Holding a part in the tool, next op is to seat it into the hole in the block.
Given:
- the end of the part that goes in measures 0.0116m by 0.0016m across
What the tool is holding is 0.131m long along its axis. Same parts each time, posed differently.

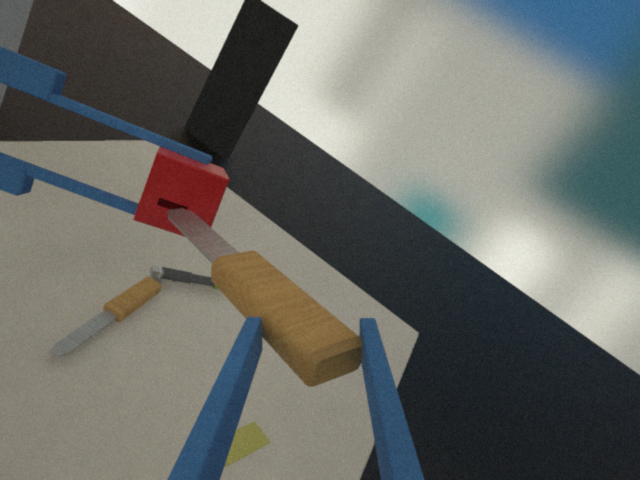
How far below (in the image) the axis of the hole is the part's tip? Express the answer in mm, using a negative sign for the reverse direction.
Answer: +1.1
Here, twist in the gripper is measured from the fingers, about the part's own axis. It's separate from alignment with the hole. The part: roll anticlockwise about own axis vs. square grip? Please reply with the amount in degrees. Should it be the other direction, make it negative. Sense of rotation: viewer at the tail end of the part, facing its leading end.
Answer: -5
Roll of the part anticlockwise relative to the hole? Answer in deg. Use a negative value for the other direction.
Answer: +22
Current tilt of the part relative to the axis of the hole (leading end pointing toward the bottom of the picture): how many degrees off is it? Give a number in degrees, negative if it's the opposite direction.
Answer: -7
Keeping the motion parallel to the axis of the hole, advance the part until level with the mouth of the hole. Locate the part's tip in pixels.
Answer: (175, 208)
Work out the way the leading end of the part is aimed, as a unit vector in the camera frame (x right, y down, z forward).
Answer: [-0.55, -0.35, 0.76]

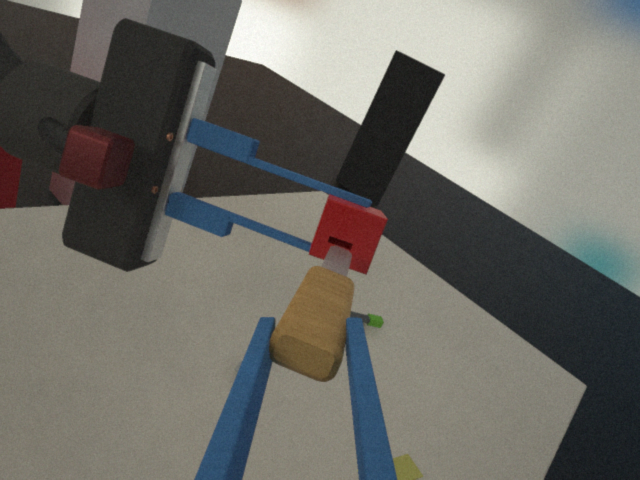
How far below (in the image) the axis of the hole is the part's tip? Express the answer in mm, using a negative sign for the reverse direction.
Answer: -0.7
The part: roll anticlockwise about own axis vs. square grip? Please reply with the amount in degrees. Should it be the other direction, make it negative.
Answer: -21
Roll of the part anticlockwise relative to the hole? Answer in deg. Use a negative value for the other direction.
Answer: -2
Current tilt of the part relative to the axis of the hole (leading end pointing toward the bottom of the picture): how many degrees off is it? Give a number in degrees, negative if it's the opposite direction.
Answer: -1
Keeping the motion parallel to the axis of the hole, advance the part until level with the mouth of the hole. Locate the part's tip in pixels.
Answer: (341, 241)
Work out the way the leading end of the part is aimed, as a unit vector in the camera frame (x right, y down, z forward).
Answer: [0.12, -0.19, 0.98]

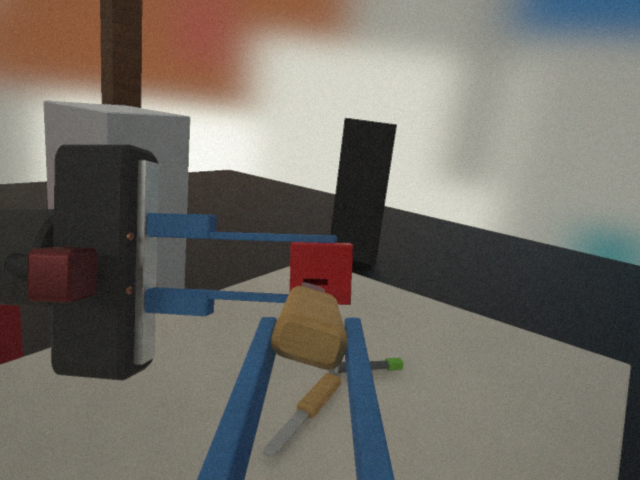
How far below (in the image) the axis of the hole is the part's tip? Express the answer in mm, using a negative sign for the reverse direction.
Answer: 0.0
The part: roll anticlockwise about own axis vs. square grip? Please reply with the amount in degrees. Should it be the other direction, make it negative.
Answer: -16
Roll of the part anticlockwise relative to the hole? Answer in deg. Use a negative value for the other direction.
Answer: -15
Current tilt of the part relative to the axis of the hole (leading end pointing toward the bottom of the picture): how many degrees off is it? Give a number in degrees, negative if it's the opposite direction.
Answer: 0
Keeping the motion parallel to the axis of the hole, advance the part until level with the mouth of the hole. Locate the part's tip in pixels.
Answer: (313, 281)
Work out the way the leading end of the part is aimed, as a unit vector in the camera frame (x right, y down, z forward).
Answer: [-0.01, -0.01, 1.00]

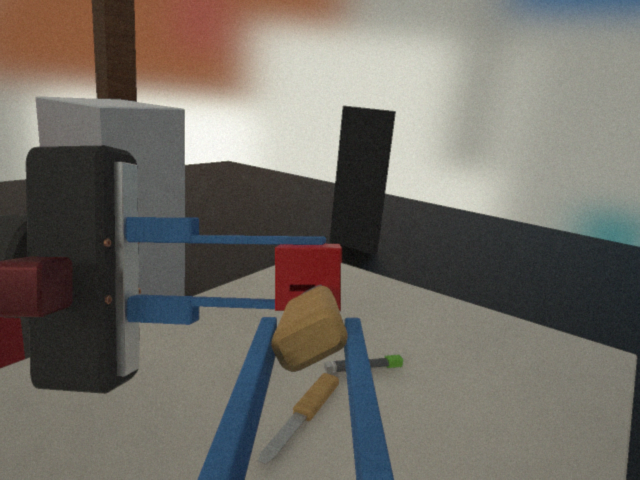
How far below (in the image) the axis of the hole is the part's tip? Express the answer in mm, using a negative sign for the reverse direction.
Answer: +0.4
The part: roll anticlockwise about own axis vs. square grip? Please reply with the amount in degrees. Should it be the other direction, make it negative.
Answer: +27
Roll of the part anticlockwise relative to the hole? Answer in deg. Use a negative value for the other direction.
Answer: +27
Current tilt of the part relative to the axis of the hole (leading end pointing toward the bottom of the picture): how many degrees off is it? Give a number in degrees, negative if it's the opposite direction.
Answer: +3
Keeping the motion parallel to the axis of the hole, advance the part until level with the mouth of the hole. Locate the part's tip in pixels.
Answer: (312, 288)
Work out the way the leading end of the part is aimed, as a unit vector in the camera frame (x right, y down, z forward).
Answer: [-0.01, 0.00, 1.00]

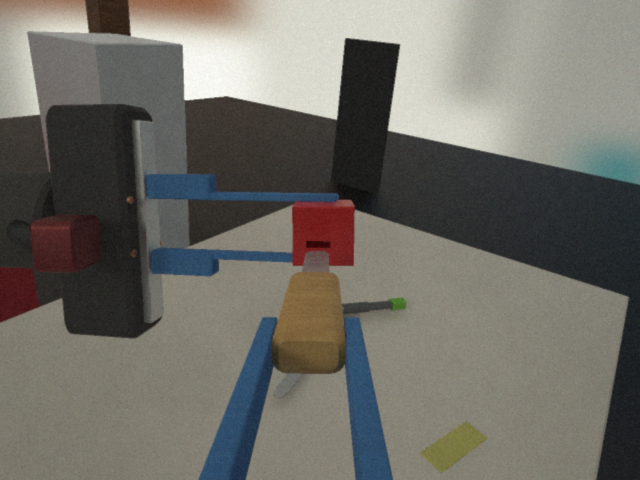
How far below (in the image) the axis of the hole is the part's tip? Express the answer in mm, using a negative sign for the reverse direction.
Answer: 0.0
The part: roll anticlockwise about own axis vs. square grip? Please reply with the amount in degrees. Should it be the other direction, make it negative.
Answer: 0
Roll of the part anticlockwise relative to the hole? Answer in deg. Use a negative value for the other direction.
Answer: 0
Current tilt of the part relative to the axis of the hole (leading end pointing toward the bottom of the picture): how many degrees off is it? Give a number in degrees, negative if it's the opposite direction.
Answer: 0
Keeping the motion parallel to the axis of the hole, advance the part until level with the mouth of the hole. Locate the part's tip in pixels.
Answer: (318, 244)
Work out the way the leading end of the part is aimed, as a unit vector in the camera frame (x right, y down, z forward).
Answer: [0.01, -0.17, 0.98]

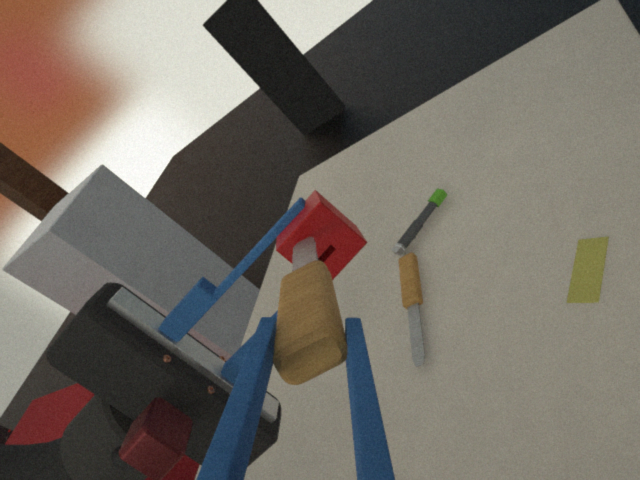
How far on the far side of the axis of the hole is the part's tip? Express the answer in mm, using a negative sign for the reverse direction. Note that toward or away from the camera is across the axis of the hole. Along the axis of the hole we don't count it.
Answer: -11.4
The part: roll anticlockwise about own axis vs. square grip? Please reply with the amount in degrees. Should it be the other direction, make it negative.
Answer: +28
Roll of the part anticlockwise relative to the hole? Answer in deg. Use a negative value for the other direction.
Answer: -20
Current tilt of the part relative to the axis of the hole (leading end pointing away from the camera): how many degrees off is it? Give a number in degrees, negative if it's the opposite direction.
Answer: +2
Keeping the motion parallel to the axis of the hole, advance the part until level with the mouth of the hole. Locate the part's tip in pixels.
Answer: (303, 239)
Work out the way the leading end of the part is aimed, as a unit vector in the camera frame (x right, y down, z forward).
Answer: [-0.05, -0.23, 0.97]

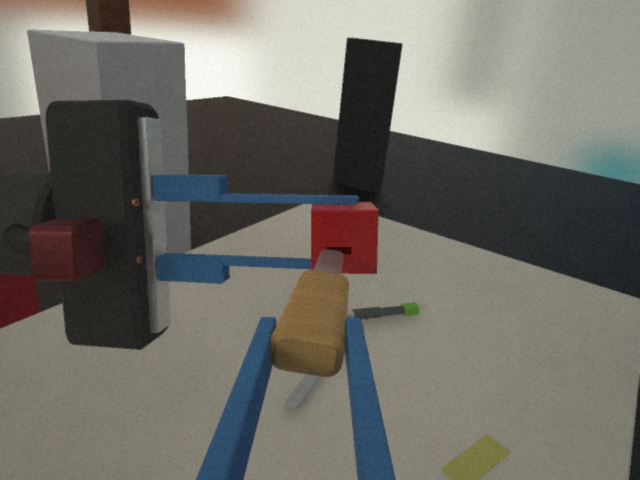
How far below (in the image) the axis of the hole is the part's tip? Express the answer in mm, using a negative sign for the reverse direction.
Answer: -0.1
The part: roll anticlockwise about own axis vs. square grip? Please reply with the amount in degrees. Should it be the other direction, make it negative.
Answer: -7
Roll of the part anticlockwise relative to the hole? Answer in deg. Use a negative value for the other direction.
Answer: -7
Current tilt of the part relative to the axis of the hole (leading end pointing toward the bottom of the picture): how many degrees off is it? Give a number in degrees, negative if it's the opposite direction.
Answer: 0
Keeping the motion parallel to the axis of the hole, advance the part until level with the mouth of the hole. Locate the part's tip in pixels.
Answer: (333, 250)
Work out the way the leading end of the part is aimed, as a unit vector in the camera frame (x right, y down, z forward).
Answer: [0.08, -0.18, 0.98]

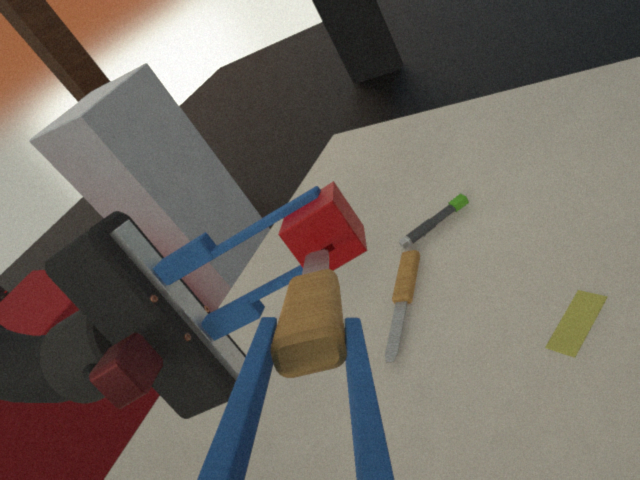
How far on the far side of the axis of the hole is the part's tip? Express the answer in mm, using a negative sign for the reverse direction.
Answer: -3.2
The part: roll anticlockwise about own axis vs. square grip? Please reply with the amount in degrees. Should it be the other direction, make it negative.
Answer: +14
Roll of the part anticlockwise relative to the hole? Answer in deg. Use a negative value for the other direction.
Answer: -20
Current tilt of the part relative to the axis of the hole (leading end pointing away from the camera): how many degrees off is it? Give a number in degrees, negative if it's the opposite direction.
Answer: +11
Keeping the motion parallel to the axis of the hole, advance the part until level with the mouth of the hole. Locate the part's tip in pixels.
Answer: (318, 246)
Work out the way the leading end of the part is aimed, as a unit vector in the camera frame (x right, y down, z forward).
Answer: [0.01, -0.17, 0.98]
